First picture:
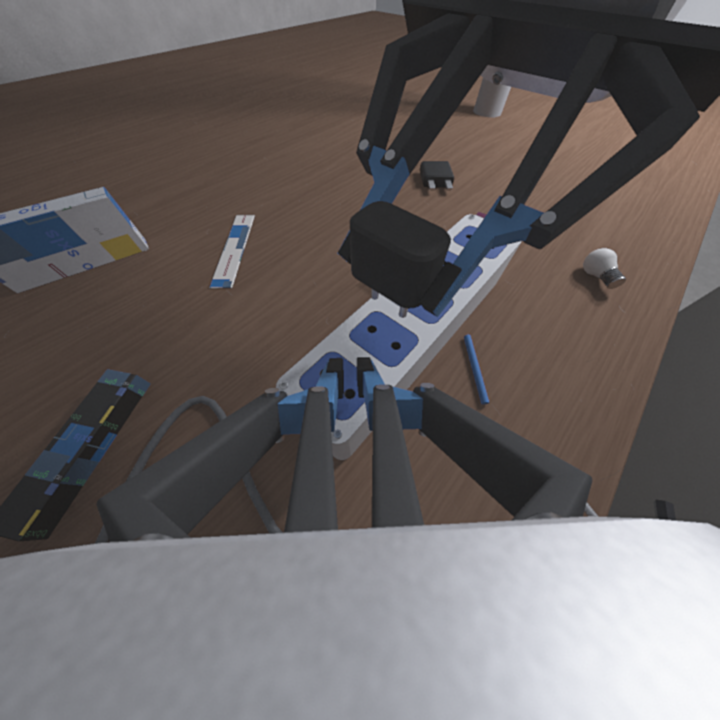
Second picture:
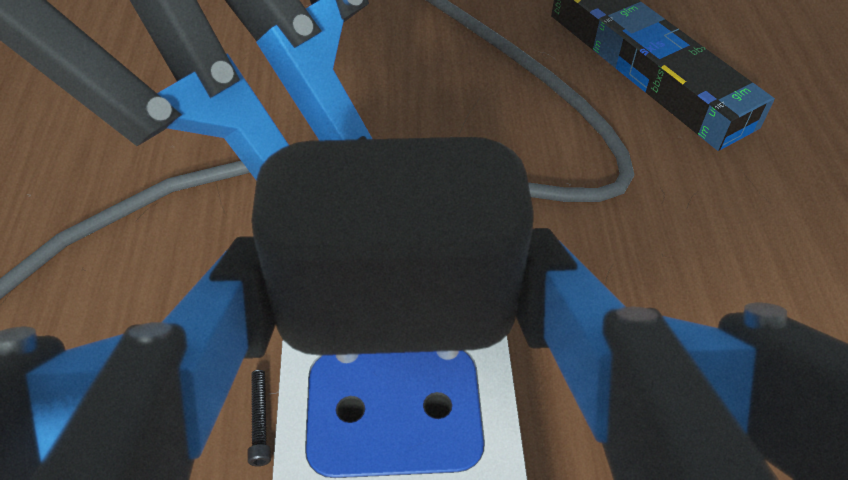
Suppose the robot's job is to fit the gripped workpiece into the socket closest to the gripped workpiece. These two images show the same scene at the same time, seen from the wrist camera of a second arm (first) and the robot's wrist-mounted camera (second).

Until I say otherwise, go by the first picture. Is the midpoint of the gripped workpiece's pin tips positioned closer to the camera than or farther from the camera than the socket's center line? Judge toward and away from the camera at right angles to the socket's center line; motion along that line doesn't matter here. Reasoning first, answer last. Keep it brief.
The first picture: tip at [388, 306], socket at [383, 337]
The second picture: tip at [397, 352], socket at [394, 407]
Let g be the gap along the axis, d the offset away from the first picture's camera, and s the offset to the right in the first picture
s ≈ 0.0 mm
In the first picture it looks 16.9 mm out along the axis: 0.58 g + 0.81 d = 16.9
In the second picture it looks 10.1 mm out along the axis: 0.44 g - 0.77 d - 0.46 s = 10.1
Solving: g = 26.4 mm, d = 2.0 mm
Answer: Farther
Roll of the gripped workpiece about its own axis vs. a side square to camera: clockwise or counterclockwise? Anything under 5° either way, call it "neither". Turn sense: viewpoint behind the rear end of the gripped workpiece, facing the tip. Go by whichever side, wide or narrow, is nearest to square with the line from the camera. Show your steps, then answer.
Across its tip, its midline runs from [371, 295] to [405, 317]
Square to the camera, that would run from [367, 303] to [409, 308]
So it's rolled about 32° clockwise
Answer: Clockwise
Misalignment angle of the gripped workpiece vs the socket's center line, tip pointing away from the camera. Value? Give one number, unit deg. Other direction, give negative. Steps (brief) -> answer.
If it were straight, the gripped workpiece would be seen about 43° from end-on
It's seen about 42° from end-on
Its rear end leans 43 - 42 = 1° closer to the camera, so its tip points farther from the camera
Answer: 1
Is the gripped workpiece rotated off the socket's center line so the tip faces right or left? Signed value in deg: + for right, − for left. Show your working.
Tip at [388, 306]
30 mm back along its center line: [394, 259]
If it were straight, that would be at [395, 259]
The difference has a component of 0.4 px left
At about 2.28 px/mm, that's 0.4 / 2.28 = 0.2 mm
Its rear end leans asin(0.2 / 30) = 0° that way
Answer: 0
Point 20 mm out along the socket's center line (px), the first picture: [386, 316]
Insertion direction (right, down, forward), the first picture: [-0.01, 0.51, 0.86]
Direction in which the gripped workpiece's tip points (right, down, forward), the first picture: [0.00, 0.50, 0.87]
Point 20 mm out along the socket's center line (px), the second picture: [392, 361]
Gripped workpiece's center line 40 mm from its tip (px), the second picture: [393, 214]
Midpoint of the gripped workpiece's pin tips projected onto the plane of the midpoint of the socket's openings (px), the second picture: [399, 414]
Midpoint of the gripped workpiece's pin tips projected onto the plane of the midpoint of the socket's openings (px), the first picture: [384, 334]
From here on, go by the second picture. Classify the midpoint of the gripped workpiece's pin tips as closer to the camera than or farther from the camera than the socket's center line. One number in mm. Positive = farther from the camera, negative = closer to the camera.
-1.6
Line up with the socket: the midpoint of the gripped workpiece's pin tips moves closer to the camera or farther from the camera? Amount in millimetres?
Farther, 1.6 mm
